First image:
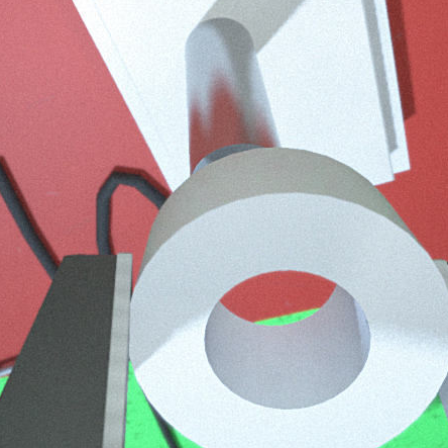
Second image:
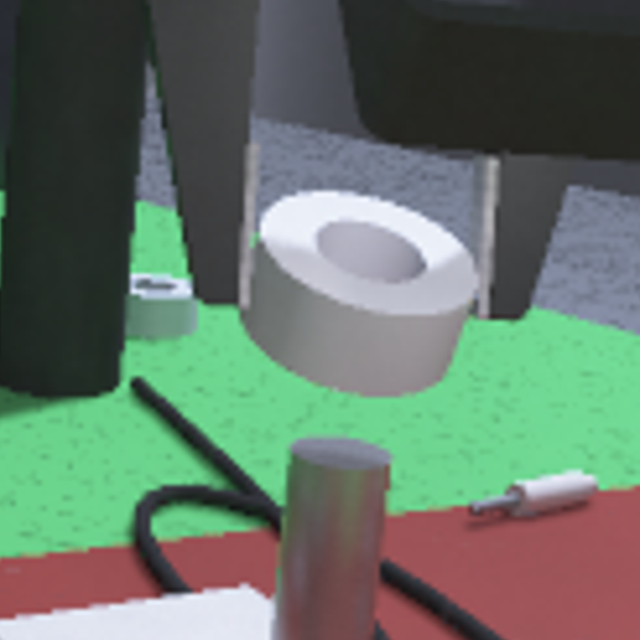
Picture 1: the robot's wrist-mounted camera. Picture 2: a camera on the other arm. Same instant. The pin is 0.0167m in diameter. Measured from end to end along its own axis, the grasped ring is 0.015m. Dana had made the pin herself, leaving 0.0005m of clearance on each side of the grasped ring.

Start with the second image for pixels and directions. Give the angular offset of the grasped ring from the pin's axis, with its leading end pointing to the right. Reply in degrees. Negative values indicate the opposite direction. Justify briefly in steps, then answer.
Leading end at (344, 331)
10 mm back along its center line: (360, 279)
If it were straight, that would be at (351, 270)
The difference has a component of 10.8 px to the right
At about 6.44 px/mm, that's 10.8 / 6.44 = 1.7 mm
Its back end leans asin(1.7 / 10) = 10° that way, so its leading end points to the left
Answer: -10
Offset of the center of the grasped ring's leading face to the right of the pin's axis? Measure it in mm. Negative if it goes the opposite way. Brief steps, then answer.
Leading end at (344, 331), pin at (340, 452)
Gap along the axis ≈ 20.9 mm
Pushed straight on, it lands at (331, 457)
Its miss has a component of 8.7 px to the left
Scale that way ≈ 6.26 px/mm
Offset = 8.7 / 6.26 = 1.4 mm
Answer: -1.4
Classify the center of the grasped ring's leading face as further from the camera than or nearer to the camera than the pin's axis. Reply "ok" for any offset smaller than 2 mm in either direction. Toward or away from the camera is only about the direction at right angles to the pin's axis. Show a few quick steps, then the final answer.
The second image: leading end at (344, 331), pin at (340, 452)
The first image: leading end at (272, 269), pin at (239, 183)
Let g be the gap along the axis, d the offset away from the second image's camera, and s the offset to the right in the second image
s ≈ -1.4 mm
In the second image it looks 18.9 mm out along the axis: 0.95 g + 0.3 d = 18.9
In the first image it looks 12.1 mm out along the axis: 0.66 g + 0.68 d - 0.32 s = 12.1
Solving: g = 20.9 mm, d = -3.1 mm
Answer: Nearer
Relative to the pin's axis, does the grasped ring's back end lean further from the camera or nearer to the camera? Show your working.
If it were straight, the grasped ring would be seen about 76° from end-on
It's seen about 58° from end-on
Its back end leans 76 - 58 = 18° nearer to the camera, so its leading end points further from the camera
Answer: Nearer
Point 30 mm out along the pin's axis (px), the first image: (264, 341)
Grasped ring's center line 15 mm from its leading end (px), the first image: (285, 340)
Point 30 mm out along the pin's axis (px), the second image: (359, 272)
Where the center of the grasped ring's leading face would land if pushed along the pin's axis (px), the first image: (253, 170)
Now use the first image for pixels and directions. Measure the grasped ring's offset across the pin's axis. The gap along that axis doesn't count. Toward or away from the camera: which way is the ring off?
Toward the camera
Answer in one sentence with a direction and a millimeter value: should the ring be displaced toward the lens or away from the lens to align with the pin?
It should be displaced 2.3 mm away from the lens.
